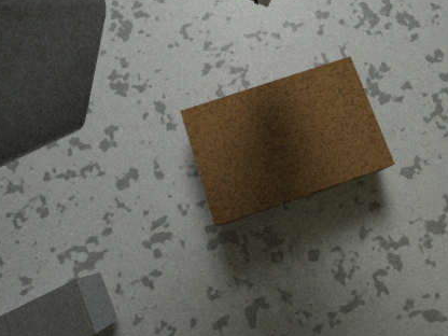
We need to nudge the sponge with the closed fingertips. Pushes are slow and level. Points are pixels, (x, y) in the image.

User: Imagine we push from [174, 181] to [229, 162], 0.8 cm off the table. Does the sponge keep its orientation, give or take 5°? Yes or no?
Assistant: Yes
